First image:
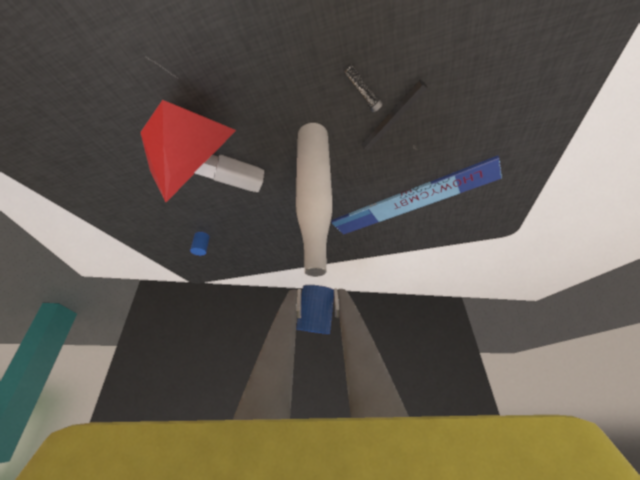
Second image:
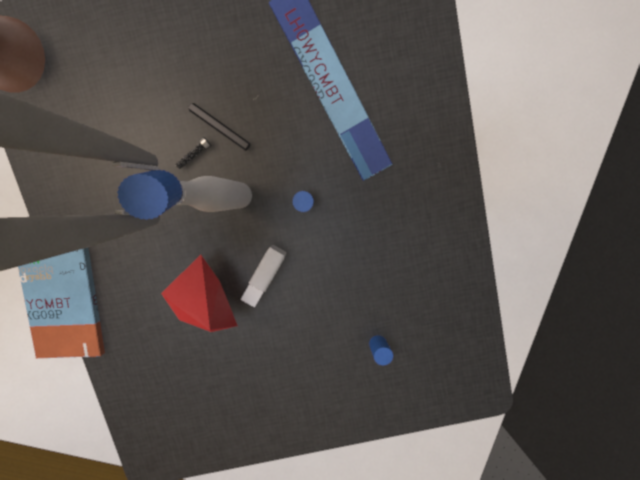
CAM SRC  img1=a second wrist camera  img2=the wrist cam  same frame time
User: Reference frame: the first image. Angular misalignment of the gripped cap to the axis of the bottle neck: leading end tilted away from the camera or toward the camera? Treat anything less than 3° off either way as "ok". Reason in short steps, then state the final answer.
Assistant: If it were straight, the gripped cap would be seen about 68° from end-on
It's seen about 80° from end-on
Its back end leans 80 - 68 = 12° away from the camera, so its leading end points toward the camera
So: Toward
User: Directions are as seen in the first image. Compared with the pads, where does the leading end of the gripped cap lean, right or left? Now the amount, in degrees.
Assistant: Right, 9°
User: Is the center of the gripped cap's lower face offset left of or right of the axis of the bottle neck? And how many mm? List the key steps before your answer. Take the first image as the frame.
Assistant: Leading end at (318, 288), bottle neck at (315, 272)
Gap along the axis ≈ 9.1 mm
Pushed straight on, it lands at (318, 272)
Its miss has a component of 2.7 px right
Scale that way ≈ 1.85 px/mm
Offset = 2.7 / 1.85 = 1.5 mm
So: Right, 1.5 mm
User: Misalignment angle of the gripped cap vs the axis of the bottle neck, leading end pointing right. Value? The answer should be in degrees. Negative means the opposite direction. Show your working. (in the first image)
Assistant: Leading end at (318, 288)
20 mm back along its center line: (313, 327)
If it were straight, that would be at (319, 326)
The difference has a component of 6.4 px left
At about 2.04 px/mm, that's 6.4 / 2.04 = 3.1 mm
Its back end leans asin(3.1 / 20) = 9° that way, so its leading end points right
So: 9
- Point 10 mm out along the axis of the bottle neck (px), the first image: (315, 289)
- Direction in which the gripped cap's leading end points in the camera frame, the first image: [0.14, -0.93, 0.35]
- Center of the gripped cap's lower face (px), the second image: (162, 189)
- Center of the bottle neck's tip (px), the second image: (172, 192)
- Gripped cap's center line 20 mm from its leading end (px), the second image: (144, 196)
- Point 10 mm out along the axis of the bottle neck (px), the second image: (160, 192)
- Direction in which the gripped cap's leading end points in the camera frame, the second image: [-0.20, -0.30, 0.93]
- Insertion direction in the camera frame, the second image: [0.00, -0.14, 0.99]
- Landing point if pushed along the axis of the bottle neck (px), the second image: (172, 189)
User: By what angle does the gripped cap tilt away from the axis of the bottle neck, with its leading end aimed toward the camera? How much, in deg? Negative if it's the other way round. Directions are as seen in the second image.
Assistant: -12
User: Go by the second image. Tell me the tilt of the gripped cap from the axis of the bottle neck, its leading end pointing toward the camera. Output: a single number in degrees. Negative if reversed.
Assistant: -12
